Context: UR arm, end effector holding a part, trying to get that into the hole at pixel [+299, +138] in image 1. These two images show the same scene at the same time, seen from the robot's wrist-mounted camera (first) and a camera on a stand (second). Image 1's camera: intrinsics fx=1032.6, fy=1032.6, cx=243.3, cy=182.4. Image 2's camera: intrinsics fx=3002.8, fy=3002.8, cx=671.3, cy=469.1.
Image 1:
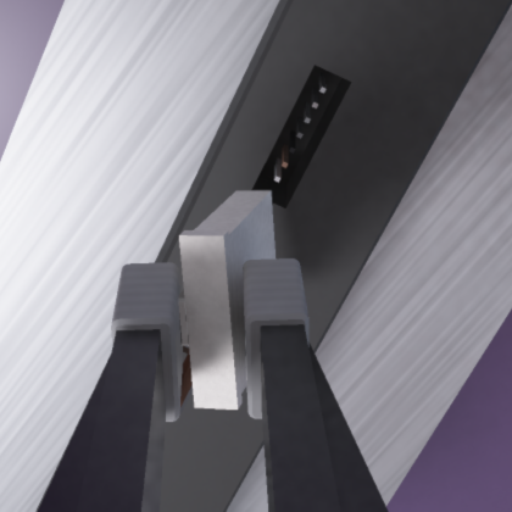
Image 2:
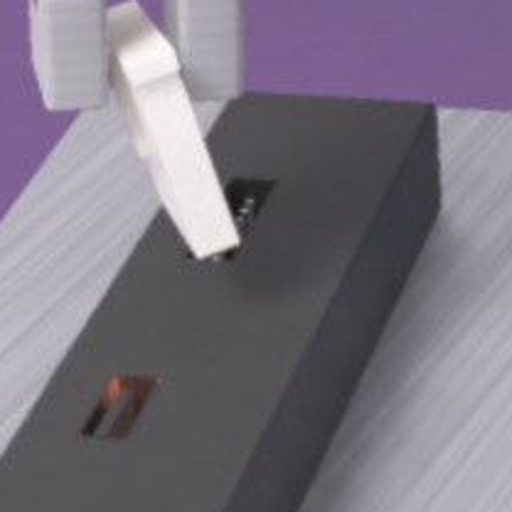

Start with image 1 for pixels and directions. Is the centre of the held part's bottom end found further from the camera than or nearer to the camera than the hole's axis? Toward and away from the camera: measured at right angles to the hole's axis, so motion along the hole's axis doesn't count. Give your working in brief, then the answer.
Image 1: leading end at (259, 260), hole at (299, 138)
Image 2: leading end at (200, 223), hole at (232, 218)
Let g be the gap along the axis, d the offset away from image 1's camera, and s the offset to the right in image 1
s ≈ -5.0 mm
In image 1 it looks 17.1 mm out along the axis: 0.31 g + 0.95 d + 0.05 s = 17.1
In image 2 it looks -0.2 mm out along the axis: 0.89 g - 0.46 d + 0.04 s = -0.2
Solving: g = 8.1 mm, d = 15.6 mm
Final answer: further
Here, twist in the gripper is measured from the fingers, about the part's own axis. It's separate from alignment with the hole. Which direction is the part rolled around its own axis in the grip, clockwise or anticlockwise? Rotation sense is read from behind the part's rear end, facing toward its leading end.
anticlockwise
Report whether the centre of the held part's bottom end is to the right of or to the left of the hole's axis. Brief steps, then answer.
Leading end at (259, 260), hole at (299, 138)
Gap along the axis ≈ 8.1 mm
Pushed straight in, it lands at (261, 237)
Its miss has a component of 34.5 px to the left
Scale that way ≈ 6.87 px/mm
Offset = 34.5 / 6.87 = 5.0 mm
Final answer: left
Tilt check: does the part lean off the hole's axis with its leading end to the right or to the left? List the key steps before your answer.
Leading end at (259, 260)
20 mm back along its center line: (218, 311)
If it were straight, that would be at (253, 329)
The difference has a component of 35.6 px to the left
At about 8.11 px/mm, that's 35.6 / 8.11 = 4.4 mm
Its rear end leans asin(4.4 / 20) = 13° that way, so its leading end points to the right
Final answer: right
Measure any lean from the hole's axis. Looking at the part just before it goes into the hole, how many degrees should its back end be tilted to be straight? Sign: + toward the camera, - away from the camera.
-6°
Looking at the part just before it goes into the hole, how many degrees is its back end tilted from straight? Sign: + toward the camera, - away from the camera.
+6°
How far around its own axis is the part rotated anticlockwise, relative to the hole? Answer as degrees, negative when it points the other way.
30
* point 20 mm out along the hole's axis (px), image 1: (300, 189)
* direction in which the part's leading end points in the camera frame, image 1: [0.26, -0.24, 0.93]
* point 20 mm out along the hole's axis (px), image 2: (217, 68)
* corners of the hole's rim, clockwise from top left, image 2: (233, 177), (277, 180), (230, 261), (183, 258)
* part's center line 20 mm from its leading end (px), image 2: (143, 67)
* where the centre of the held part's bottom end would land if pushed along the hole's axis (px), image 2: (206, 283)
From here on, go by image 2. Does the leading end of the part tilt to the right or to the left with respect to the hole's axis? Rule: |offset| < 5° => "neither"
right
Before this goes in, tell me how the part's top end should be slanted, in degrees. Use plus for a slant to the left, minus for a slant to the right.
-13°
